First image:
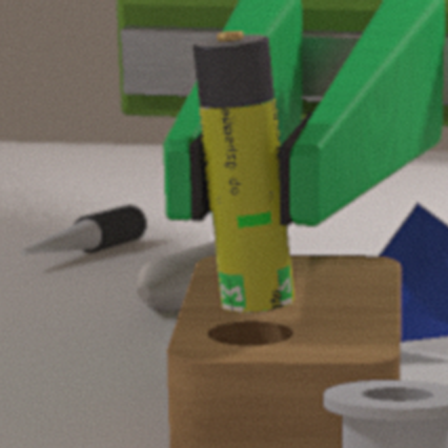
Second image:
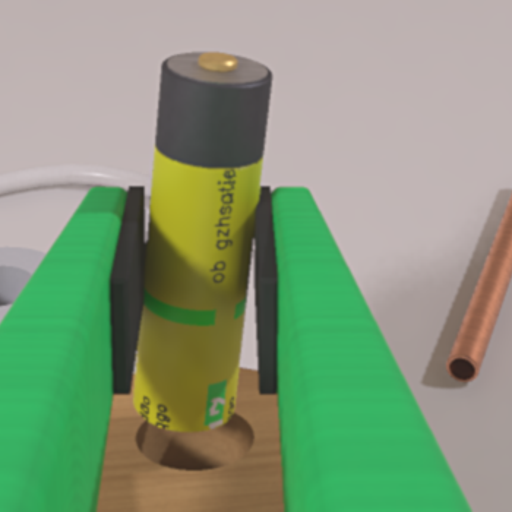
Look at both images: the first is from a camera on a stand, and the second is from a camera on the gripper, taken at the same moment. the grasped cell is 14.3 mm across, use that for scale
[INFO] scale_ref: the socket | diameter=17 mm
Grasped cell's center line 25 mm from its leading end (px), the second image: [199, 244]
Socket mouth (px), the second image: [194, 436]
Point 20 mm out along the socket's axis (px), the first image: [249, 232]
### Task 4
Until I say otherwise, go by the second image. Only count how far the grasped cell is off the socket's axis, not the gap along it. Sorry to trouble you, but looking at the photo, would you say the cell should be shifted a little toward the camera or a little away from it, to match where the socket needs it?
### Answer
away
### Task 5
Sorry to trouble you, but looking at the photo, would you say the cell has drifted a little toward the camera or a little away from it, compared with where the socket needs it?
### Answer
toward
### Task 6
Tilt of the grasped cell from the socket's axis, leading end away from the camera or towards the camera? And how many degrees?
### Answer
1° away
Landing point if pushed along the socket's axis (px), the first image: [258, 332]
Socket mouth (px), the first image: [250, 333]
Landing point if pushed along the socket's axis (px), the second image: [184, 440]
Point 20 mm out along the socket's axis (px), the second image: [193, 311]
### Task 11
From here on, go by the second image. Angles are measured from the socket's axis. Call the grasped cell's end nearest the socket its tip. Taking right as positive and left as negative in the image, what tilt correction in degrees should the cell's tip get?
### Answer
6°
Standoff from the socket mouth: 5.7 mm
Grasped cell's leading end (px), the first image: [258, 304]
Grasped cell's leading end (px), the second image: [183, 405]
